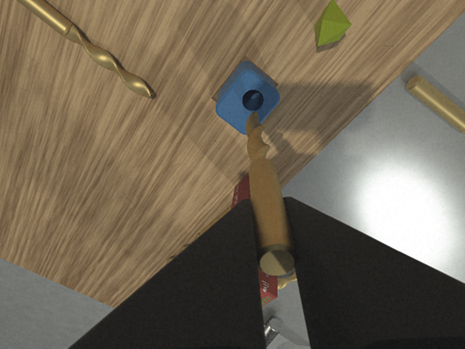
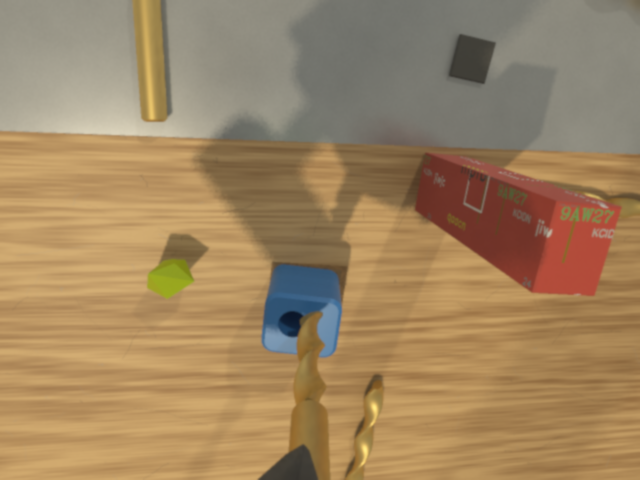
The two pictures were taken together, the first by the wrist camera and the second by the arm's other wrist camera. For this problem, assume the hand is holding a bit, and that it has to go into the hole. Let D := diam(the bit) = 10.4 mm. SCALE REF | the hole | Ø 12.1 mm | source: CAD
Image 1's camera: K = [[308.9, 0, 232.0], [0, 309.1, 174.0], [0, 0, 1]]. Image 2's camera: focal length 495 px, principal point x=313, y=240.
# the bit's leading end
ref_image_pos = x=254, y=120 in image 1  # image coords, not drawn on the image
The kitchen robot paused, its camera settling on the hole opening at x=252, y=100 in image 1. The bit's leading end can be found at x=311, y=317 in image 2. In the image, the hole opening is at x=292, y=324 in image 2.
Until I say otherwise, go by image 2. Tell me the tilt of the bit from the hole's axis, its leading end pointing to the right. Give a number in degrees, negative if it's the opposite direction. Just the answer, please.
0
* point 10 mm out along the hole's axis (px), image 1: x=253, y=105
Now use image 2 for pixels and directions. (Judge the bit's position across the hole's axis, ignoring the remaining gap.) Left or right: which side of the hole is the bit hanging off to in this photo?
right
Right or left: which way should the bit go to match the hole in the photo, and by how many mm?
Left, 8 mm
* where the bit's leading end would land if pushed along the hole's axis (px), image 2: x=311, y=312
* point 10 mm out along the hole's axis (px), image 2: x=291, y=335
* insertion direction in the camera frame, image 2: [0.01, -0.29, 0.96]
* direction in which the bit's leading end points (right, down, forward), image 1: [0.01, -0.46, 0.89]
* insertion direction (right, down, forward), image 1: [0.01, -0.46, 0.89]
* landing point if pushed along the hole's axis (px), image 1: x=253, y=117
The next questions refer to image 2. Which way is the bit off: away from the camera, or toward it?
toward
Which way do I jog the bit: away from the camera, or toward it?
away
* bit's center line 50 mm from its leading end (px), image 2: x=310, y=389
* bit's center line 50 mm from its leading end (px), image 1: x=260, y=156
